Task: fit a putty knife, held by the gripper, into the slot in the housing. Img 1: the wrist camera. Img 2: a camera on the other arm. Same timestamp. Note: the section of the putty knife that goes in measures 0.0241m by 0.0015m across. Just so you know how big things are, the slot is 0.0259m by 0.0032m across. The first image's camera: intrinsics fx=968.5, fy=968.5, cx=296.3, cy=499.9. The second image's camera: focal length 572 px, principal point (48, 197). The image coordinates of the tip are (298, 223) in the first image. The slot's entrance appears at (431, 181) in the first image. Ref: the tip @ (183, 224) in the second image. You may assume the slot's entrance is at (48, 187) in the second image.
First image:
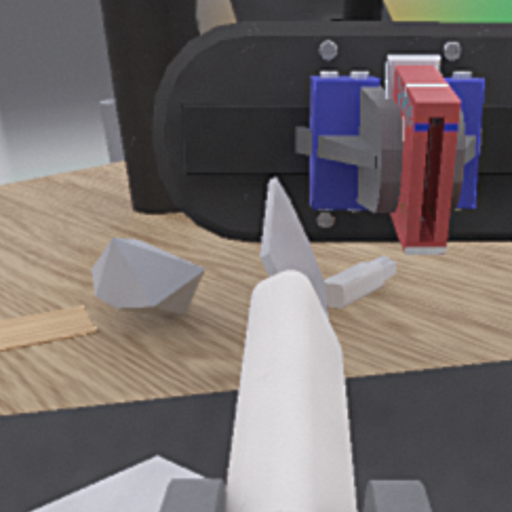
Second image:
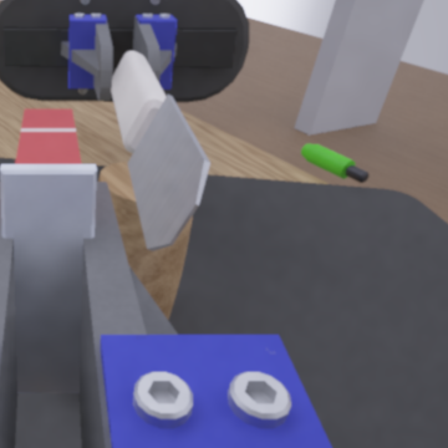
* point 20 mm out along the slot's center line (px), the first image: (446, 212)
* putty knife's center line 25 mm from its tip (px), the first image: (297, 258)
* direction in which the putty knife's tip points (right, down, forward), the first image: [0.00, -0.52, 0.86]
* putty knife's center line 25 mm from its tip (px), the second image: (166, 176)
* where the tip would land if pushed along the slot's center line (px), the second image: (184, 226)
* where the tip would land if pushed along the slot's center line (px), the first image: (298, 222)

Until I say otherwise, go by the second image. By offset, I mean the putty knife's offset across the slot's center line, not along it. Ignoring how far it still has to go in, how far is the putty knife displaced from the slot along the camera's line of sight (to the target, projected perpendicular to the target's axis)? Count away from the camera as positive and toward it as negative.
+16.4 mm

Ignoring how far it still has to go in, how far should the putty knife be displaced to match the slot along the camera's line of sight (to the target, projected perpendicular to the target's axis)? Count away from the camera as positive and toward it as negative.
-16.4 mm

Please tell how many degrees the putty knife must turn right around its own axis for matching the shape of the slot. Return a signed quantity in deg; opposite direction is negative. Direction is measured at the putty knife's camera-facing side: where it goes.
-25.4

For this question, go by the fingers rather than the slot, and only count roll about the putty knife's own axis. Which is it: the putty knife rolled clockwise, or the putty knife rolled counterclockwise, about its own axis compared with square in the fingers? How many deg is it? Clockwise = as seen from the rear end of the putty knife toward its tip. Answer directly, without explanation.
25.4° counterclockwise

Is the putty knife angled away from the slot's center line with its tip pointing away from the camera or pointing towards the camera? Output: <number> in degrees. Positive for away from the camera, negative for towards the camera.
2.9

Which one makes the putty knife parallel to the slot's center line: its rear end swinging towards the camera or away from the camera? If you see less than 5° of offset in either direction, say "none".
none

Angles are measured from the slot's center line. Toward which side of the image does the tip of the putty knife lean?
Left

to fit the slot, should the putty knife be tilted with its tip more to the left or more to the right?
right

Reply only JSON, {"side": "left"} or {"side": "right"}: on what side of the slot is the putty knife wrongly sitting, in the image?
{"side": "right"}

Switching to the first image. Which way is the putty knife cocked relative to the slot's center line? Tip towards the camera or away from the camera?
away

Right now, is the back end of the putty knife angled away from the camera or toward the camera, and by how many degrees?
Toward the camera, 4.2 degrees

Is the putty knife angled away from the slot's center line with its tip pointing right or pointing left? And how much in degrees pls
0.9° right
